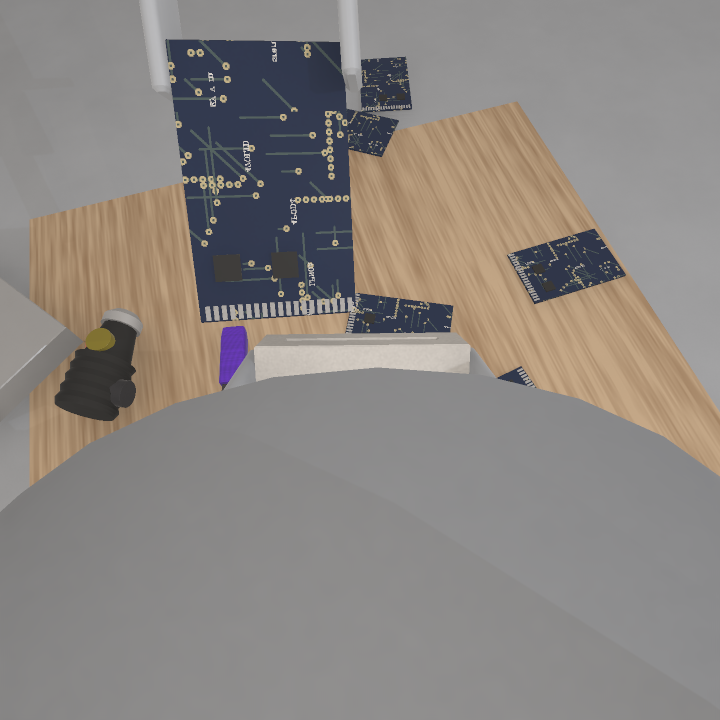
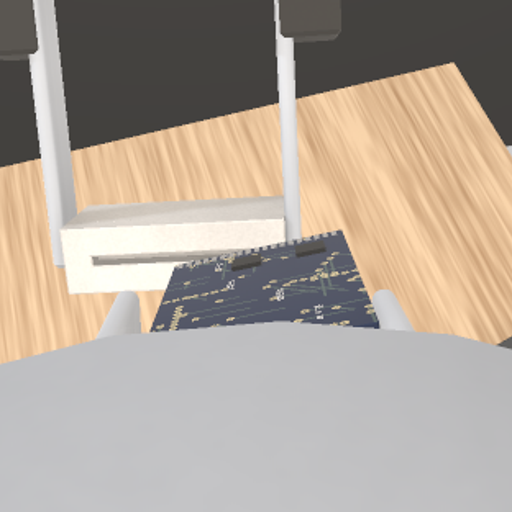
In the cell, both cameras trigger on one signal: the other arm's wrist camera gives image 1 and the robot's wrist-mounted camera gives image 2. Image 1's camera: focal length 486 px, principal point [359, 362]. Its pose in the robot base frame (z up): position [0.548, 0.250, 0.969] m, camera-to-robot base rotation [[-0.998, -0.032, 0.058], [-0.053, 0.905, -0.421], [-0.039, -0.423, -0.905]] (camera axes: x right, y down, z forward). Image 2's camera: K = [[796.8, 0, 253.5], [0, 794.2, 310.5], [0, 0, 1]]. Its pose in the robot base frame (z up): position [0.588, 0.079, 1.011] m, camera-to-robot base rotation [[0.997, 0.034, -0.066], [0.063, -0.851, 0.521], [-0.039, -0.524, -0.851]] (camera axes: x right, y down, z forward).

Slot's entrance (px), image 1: [361, 338]
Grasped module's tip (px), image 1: [280, 317]
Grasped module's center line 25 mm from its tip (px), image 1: [271, 216]
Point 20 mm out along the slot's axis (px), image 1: [361, 262]
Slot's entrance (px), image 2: [173, 257]
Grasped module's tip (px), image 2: [258, 250]
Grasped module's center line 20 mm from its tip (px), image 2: [257, 274]
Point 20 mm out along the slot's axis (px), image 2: [160, 282]
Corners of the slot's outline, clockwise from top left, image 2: [91, 257], [256, 249], [256, 258], [92, 266]
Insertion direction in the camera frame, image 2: [0.05, -0.33, 0.94]
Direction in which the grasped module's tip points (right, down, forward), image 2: [0.01, -0.33, 0.95]
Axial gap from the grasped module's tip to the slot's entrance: 6.5 mm
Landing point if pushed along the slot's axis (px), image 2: [259, 243]
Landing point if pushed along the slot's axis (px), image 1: [281, 341]
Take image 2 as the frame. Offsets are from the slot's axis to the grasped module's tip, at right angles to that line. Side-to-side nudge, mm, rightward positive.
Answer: -18.4 mm
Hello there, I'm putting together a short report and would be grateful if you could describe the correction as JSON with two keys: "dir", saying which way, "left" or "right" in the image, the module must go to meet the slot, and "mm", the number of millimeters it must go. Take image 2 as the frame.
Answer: {"dir": "left", "mm": 18.4}
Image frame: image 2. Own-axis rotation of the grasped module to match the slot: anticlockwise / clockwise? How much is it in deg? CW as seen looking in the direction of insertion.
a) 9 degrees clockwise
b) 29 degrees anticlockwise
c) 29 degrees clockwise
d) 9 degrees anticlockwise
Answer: a
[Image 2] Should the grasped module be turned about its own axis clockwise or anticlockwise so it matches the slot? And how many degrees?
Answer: 9 degrees clockwise
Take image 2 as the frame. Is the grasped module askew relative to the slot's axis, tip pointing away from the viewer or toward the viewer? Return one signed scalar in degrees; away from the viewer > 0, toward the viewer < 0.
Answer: 1
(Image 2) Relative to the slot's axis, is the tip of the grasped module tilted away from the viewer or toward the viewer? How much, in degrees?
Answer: 1 degree away
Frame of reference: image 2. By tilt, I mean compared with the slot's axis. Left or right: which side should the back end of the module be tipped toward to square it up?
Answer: Left
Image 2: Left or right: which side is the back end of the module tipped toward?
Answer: Right
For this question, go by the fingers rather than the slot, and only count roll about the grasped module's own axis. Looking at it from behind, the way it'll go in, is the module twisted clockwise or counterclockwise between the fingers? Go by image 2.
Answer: counterclockwise
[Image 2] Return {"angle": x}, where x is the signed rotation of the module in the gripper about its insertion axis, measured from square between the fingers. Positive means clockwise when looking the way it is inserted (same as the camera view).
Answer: {"angle": -13}
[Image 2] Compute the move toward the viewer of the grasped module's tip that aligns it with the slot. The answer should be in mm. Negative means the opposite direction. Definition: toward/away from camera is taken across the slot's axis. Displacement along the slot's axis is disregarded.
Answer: -10.6
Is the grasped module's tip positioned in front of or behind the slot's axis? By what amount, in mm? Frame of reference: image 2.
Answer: 10.6 mm in front
